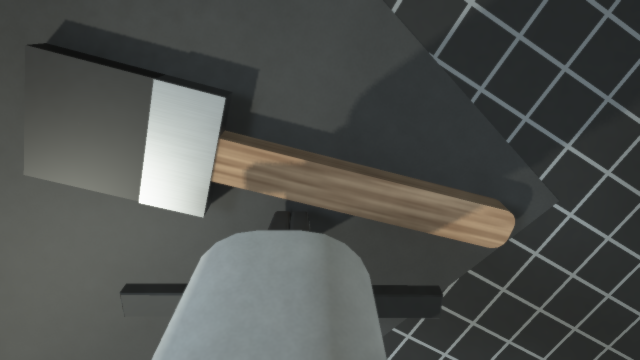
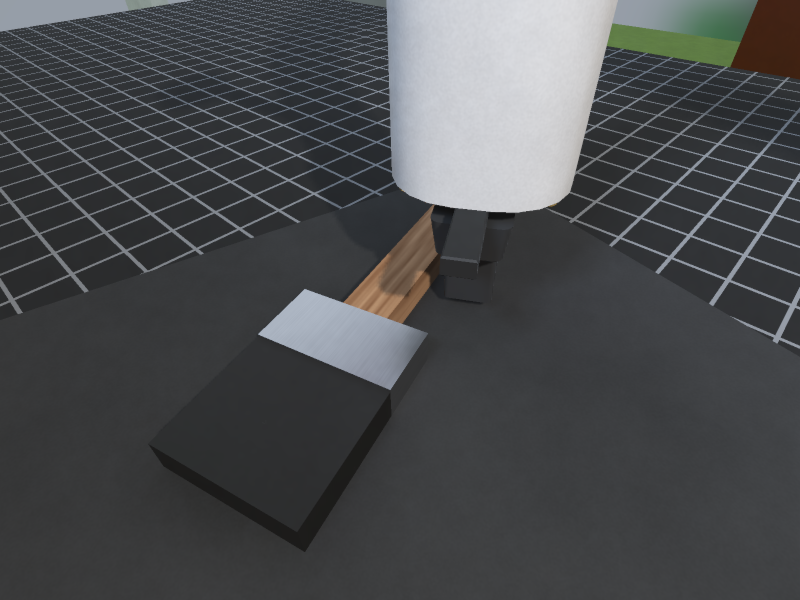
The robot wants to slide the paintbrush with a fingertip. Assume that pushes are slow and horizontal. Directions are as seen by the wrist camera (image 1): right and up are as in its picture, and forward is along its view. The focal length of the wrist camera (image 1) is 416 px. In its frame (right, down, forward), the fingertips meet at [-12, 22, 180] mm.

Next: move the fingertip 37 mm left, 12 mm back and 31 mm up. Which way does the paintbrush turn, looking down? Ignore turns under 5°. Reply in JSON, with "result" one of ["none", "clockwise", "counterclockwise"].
{"result": "none"}
